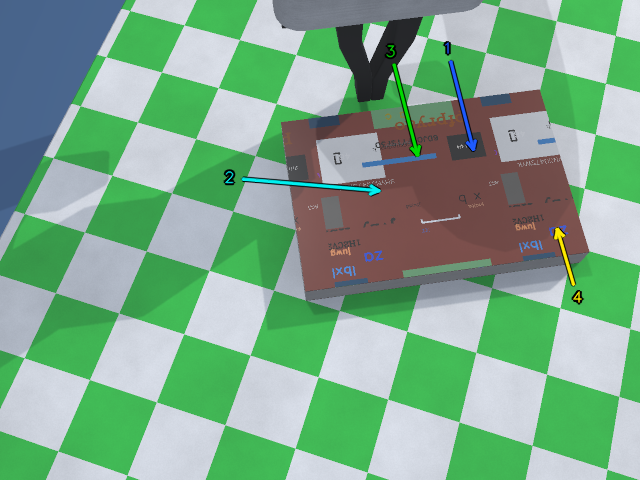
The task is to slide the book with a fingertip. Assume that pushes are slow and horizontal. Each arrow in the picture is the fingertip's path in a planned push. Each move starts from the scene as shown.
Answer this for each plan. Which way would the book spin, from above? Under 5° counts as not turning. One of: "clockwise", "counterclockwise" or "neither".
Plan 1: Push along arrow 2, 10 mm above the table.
neither
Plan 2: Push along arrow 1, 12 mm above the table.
clockwise
